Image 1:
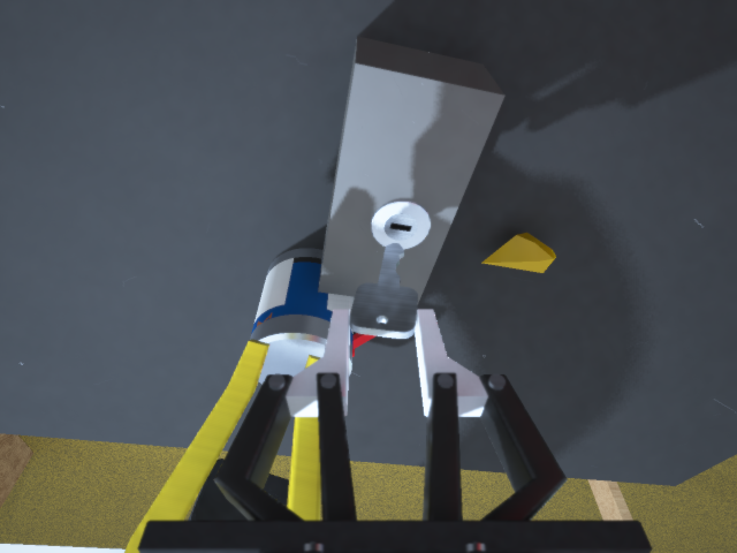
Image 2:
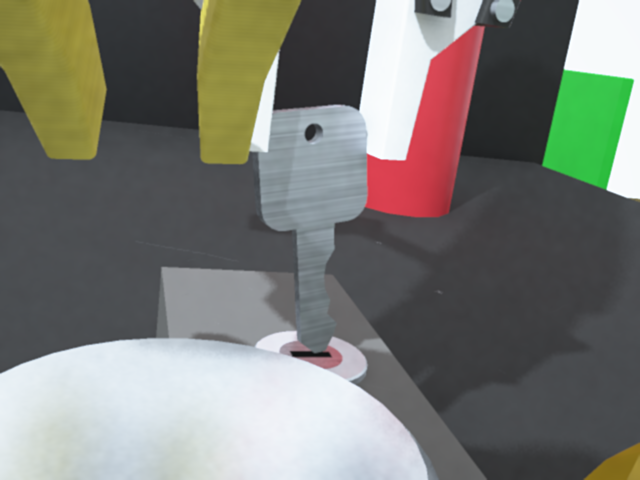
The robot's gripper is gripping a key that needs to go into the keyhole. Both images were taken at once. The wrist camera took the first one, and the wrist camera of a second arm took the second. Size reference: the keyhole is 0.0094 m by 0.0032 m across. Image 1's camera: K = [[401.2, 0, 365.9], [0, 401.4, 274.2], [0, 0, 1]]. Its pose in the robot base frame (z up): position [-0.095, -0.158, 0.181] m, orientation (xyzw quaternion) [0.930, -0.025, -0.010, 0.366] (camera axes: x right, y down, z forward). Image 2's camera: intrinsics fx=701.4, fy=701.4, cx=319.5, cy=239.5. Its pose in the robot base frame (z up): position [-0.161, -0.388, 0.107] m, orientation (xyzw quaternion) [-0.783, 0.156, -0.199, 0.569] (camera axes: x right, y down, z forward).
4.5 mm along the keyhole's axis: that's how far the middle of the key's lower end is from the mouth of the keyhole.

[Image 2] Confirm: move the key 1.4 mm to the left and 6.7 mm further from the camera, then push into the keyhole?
No. Swing the key's tail end 9° to the right, pivoting on its tip. Roll it 11° clockwise, as seen from its tail end. Then make that move, and guide it straight in.
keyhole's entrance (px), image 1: (400, 227)
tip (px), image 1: (396, 245)
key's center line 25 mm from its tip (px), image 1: (389, 282)
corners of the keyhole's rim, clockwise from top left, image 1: (391, 222), (412, 226), (410, 231), (389, 228)
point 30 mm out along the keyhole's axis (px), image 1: (405, 274)
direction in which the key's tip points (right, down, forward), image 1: [0.16, -0.64, 0.75]
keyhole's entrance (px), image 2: (310, 354)
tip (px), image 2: (317, 349)
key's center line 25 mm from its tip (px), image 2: (314, 239)
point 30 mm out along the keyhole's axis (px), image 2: (329, 227)
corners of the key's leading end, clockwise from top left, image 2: (310, 348), (320, 346), (325, 350), (314, 353)
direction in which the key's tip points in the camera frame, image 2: [0.03, 0.95, 0.30]
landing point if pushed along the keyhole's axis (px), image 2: (315, 368)
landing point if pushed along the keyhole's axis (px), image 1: (395, 239)
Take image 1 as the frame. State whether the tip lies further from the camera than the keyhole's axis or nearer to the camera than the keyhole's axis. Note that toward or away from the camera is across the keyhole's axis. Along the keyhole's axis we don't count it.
further
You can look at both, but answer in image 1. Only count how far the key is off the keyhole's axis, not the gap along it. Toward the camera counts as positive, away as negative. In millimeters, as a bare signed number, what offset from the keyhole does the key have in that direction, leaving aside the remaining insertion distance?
-6.2
